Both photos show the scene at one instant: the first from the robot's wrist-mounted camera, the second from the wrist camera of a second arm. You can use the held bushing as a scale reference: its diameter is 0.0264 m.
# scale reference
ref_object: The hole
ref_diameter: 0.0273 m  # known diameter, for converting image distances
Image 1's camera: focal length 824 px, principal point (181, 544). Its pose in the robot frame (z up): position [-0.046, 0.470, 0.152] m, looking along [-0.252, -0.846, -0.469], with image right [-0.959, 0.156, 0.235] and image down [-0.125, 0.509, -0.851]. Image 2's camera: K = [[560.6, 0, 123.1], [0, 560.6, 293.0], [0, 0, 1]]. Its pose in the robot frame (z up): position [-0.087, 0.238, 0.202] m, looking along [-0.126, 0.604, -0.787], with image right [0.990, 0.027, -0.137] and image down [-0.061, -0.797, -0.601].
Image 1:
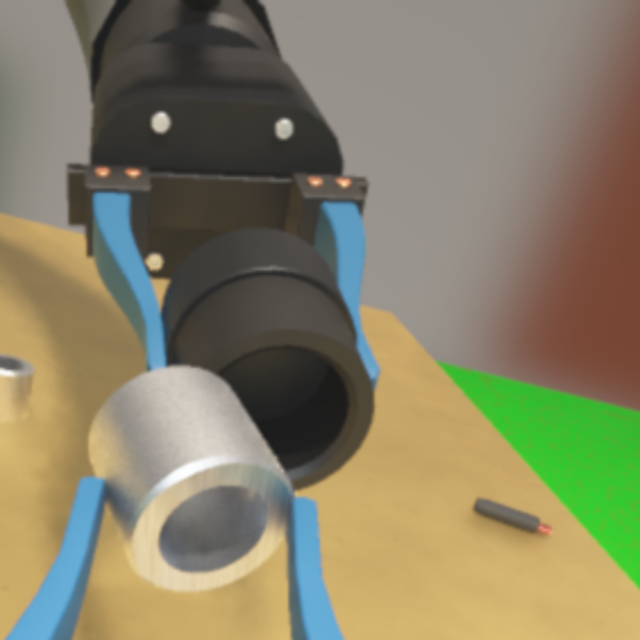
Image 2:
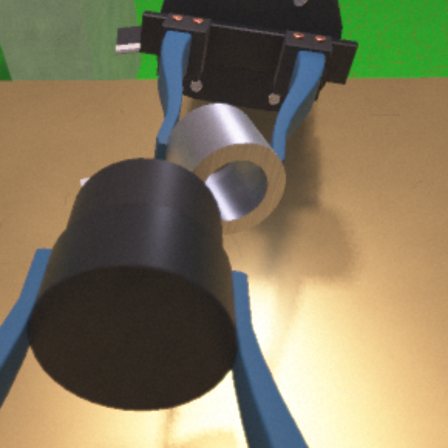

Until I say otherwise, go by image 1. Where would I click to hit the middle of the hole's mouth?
(276, 419)
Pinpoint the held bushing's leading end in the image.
(166, 436)
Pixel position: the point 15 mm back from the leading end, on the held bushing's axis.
(194, 492)
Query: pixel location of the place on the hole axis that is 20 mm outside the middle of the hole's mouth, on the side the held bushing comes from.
(294, 486)
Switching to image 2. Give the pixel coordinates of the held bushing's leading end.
(234, 191)
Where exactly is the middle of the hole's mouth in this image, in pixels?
(145, 226)
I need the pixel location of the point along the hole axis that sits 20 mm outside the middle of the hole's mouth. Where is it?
(150, 184)
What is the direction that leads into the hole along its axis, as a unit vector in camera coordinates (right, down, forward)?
[-0.10, 0.65, -0.75]
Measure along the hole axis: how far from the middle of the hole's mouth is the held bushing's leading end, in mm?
13.0 mm
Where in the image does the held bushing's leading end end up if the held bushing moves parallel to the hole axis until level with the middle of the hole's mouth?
(237, 219)
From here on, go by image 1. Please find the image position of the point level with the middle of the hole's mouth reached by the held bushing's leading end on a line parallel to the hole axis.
(162, 393)
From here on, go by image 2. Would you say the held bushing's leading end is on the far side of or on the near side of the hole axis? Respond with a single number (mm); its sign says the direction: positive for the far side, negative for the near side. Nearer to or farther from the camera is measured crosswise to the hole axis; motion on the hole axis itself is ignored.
-1.8
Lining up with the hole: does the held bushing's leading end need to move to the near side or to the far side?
far side
